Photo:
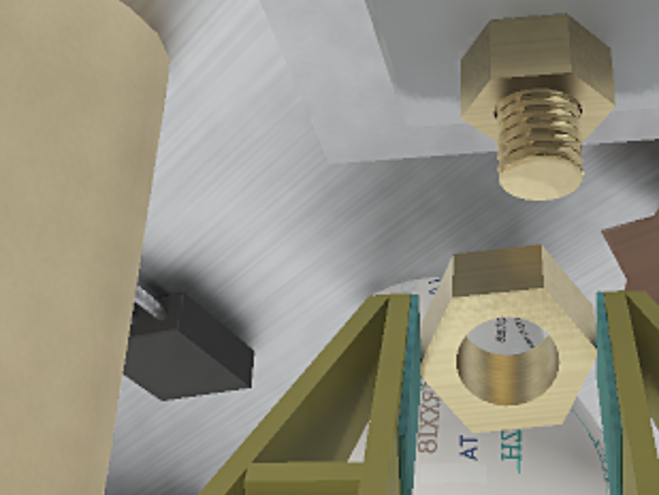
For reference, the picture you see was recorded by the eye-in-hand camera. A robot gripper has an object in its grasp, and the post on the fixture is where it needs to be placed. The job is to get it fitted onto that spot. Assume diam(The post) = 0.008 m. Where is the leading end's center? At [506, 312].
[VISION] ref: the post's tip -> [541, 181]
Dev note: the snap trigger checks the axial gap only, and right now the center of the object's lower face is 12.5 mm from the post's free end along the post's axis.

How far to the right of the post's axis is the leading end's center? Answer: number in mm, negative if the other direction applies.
-3.5

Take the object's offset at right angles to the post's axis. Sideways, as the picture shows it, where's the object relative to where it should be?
Too far left

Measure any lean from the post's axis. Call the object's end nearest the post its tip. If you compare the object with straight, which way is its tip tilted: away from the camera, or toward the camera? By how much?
Away from the camera, 33 degrees

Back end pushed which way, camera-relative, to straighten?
Away from the camera.
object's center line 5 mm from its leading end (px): [507, 348]
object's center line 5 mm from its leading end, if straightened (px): [508, 370]
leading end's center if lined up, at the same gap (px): [547, 312]
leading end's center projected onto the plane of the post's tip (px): [503, 181]
